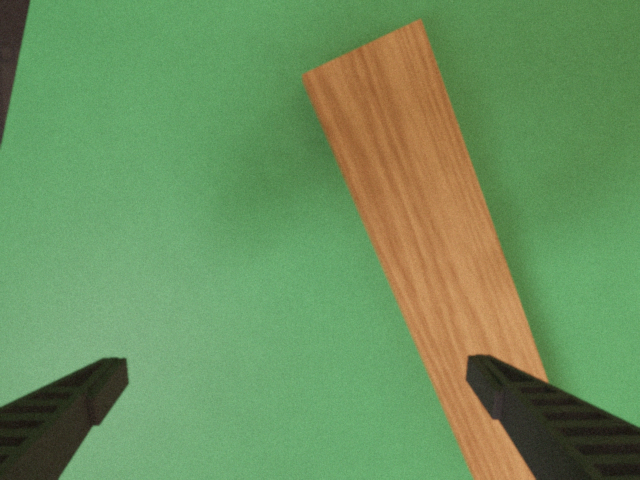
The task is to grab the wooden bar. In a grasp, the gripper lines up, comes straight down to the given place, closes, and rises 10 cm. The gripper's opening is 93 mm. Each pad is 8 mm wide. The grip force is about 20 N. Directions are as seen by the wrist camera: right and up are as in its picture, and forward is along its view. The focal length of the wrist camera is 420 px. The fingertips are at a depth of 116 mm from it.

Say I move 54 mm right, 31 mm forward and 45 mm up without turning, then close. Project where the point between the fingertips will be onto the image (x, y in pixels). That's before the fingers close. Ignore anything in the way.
[457, 212]

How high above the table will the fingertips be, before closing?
7 mm

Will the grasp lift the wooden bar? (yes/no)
yes
